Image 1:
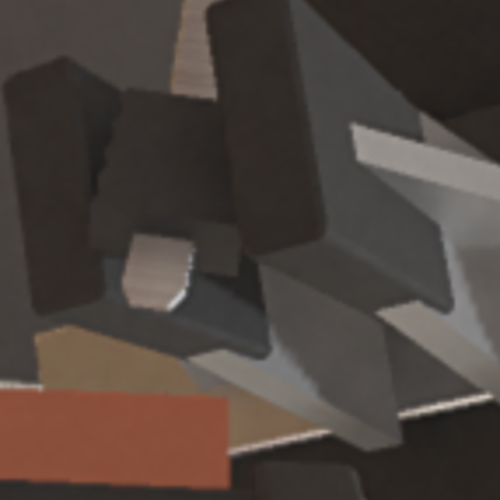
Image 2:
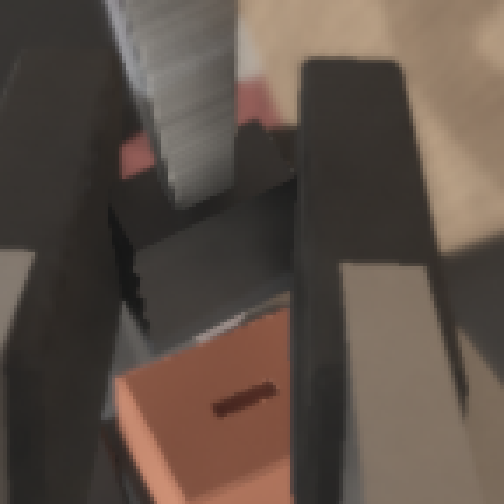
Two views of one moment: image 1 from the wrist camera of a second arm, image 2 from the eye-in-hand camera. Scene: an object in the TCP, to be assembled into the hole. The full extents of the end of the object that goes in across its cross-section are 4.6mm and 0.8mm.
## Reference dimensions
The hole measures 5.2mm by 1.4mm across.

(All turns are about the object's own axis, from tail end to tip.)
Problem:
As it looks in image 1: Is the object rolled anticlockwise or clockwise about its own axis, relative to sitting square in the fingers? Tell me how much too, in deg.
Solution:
Clockwise, 29.1 deg
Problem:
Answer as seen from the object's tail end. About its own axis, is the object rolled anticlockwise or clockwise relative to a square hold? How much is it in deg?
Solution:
Anticlockwise, 29.1 deg
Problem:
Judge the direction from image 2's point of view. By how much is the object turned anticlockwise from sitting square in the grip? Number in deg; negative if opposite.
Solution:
29.1
